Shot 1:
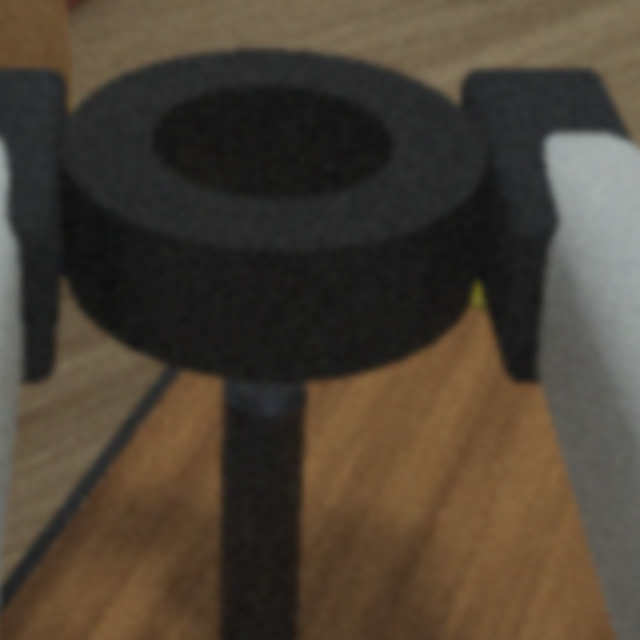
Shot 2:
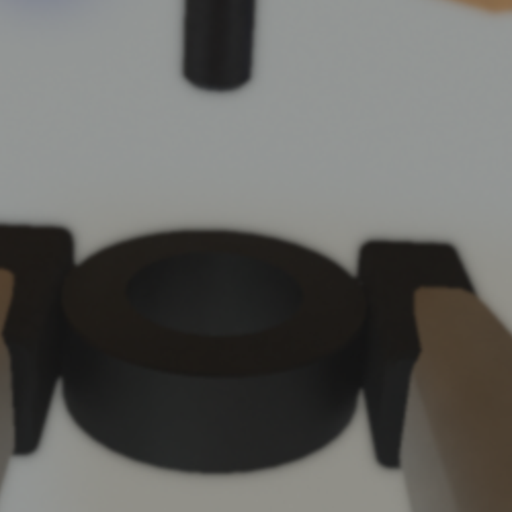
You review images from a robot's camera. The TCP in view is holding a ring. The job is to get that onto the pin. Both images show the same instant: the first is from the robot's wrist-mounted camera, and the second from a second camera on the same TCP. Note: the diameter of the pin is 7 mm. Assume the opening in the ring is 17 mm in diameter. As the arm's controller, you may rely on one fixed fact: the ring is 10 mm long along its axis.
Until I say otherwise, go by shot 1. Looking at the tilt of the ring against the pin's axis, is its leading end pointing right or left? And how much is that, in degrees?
0 degrees
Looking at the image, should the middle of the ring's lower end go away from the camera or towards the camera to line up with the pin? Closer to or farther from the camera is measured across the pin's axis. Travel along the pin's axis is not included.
away
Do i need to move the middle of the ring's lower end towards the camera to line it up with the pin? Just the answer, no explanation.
no
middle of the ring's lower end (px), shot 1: (268, 264)
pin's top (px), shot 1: (264, 380)
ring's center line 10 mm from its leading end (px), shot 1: (272, 142)
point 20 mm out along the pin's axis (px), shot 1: (270, 163)
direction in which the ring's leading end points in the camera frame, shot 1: [0.00, 0.92, 0.39]
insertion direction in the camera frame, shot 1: [0.00, 0.92, 0.39]
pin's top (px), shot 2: (216, 84)
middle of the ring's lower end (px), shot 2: (215, 290)
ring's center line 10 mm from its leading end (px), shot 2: (211, 378)
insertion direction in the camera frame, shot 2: [0.05, -0.90, -0.43]
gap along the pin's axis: 17.3 mm
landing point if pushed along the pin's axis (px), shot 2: (222, 118)
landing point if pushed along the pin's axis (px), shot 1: (263, 459)
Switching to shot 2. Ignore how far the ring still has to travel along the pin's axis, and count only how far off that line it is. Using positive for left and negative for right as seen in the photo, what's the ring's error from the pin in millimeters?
-0.6 mm
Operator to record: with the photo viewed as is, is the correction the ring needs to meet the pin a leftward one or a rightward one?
Leftward
